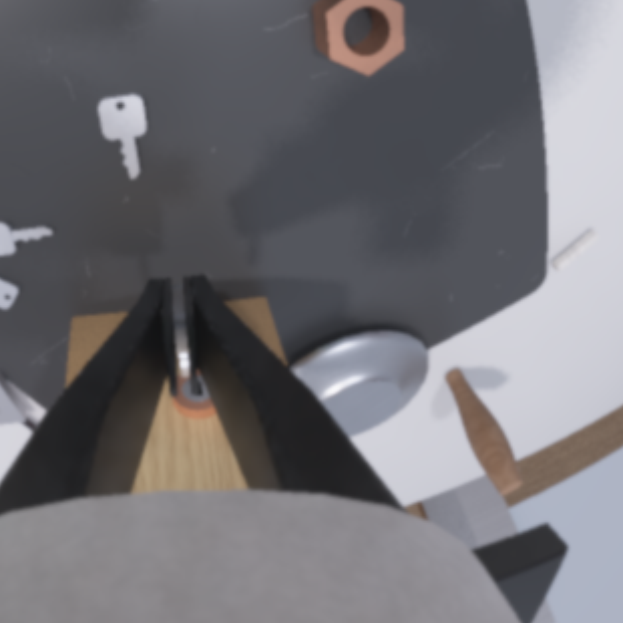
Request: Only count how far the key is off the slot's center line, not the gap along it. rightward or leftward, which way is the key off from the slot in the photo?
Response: leftward
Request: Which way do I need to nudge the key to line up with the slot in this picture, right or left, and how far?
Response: Right, 4.2 mm
